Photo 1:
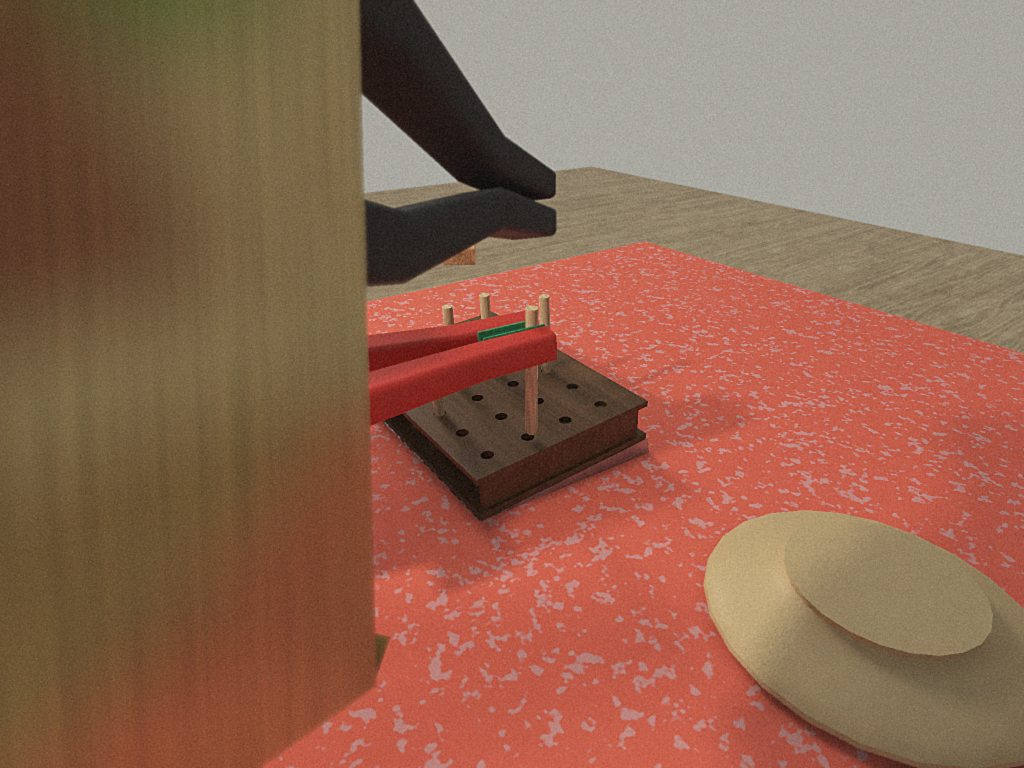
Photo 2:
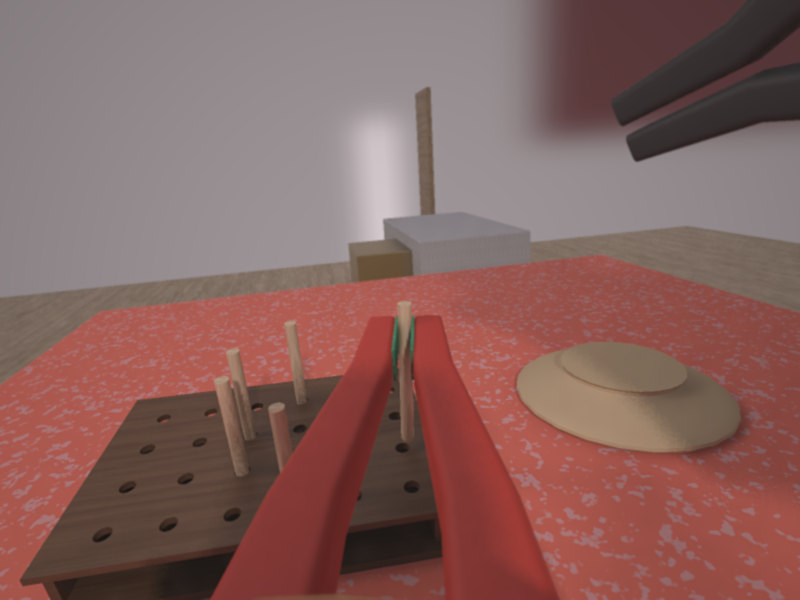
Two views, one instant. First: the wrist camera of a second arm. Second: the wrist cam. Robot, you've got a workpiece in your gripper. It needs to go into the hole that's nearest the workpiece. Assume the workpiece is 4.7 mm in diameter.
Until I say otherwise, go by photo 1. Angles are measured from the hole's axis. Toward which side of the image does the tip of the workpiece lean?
Left
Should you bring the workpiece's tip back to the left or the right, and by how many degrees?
The right, 3°
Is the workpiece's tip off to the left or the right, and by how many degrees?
The left, 3°
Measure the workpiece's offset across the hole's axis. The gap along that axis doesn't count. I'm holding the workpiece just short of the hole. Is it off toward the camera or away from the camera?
It's off toward the camera.
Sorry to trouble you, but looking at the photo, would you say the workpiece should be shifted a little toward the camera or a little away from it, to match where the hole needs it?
away
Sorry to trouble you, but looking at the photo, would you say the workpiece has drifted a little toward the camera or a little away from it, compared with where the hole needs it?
toward
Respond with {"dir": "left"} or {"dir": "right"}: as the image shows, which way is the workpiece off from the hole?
{"dir": "right"}
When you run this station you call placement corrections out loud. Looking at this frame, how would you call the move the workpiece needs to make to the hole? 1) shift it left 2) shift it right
1
